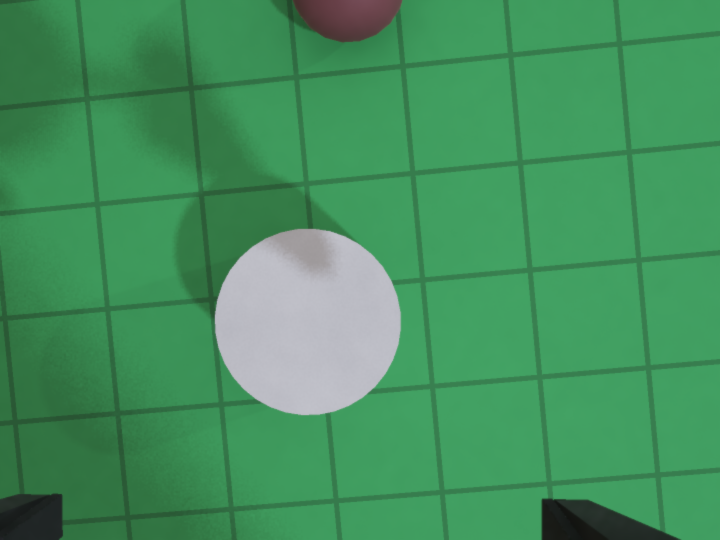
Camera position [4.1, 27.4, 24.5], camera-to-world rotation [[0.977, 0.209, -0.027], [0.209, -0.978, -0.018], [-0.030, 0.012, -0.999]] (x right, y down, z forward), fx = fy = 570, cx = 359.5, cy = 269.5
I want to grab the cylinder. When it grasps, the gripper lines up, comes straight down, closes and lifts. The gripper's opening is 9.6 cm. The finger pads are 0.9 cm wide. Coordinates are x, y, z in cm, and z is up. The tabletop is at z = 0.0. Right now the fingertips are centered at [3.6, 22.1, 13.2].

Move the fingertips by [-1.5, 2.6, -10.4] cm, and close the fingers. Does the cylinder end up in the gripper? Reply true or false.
true

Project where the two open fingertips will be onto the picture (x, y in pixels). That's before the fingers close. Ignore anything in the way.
[187, 321] and [438, 321]

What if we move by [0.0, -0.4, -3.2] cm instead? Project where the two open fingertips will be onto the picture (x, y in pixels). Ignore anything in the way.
[129, 474] and [501, 477]
